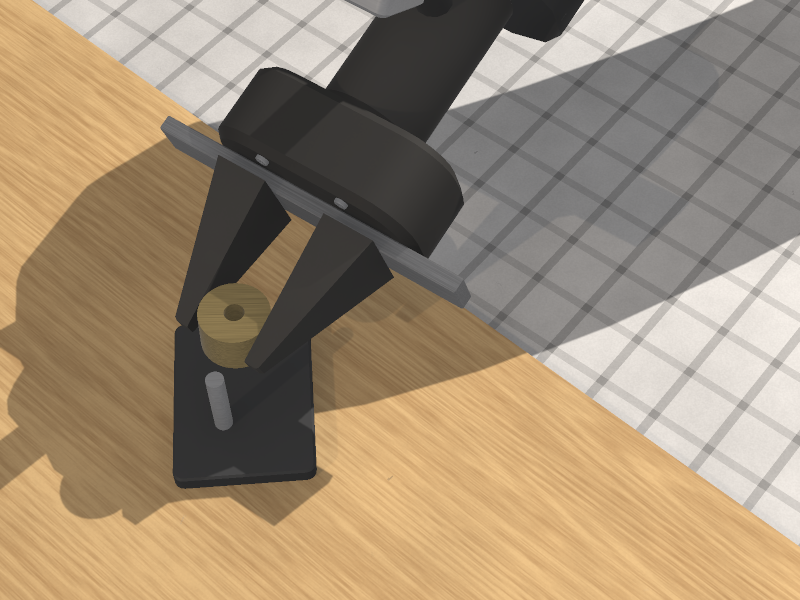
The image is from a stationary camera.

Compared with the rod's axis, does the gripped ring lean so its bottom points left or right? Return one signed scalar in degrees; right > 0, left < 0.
-2
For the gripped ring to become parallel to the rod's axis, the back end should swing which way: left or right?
left
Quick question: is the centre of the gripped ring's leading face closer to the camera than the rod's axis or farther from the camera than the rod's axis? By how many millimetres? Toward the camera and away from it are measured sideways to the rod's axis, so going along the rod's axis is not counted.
14.4 mm farther
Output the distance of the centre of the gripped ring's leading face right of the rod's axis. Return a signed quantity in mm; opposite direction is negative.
10.6
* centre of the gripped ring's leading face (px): (237, 338)
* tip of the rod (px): (214, 379)
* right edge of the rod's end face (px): (223, 377)
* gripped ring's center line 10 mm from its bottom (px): (235, 322)
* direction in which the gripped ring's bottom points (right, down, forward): [-0.02, 0.59, 0.81]
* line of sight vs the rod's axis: 33°
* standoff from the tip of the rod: 0.7 mm
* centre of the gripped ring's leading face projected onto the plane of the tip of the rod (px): (237, 339)
